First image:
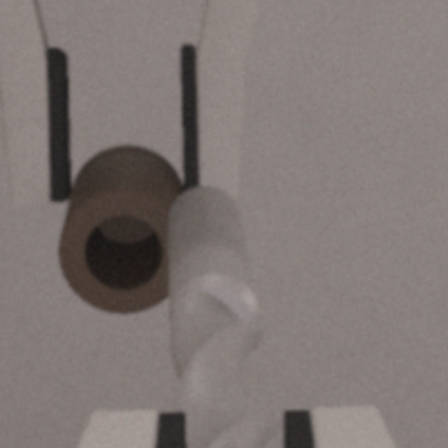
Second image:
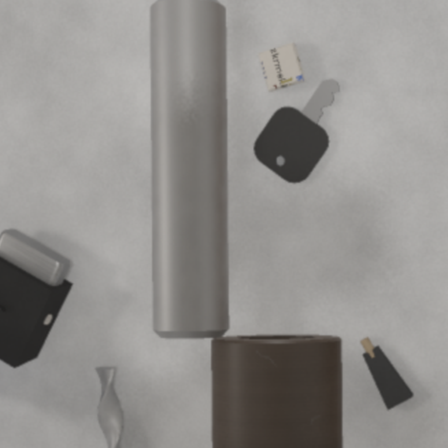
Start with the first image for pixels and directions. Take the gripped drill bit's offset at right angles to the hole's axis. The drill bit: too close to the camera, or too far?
Too close

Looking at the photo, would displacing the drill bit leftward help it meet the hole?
Yes
